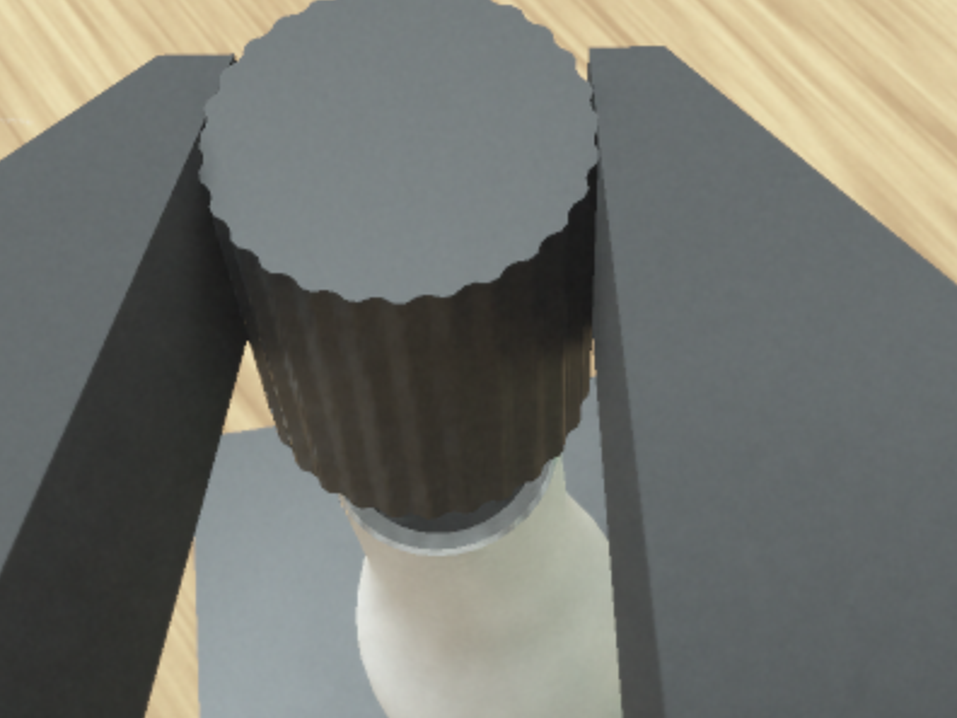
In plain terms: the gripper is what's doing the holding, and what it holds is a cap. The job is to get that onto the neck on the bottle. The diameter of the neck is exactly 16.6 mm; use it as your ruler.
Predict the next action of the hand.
Tilt the cap's top 4 degrees left and 4 degrees toward the camera, pivoting on its bottom. Shift the cap 2 mm toward the camera. Then push it straight on.
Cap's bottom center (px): (429, 367)
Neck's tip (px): (442, 440)
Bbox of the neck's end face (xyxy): [327, 335, 558, 554]
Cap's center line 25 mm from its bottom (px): (401, 146)
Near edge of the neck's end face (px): (473, 548)
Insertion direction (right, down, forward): [0.06, 0.52, 0.85]
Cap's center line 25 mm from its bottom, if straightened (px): (375, 177)
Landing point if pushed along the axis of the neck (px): (442, 413)
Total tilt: 6 degrees
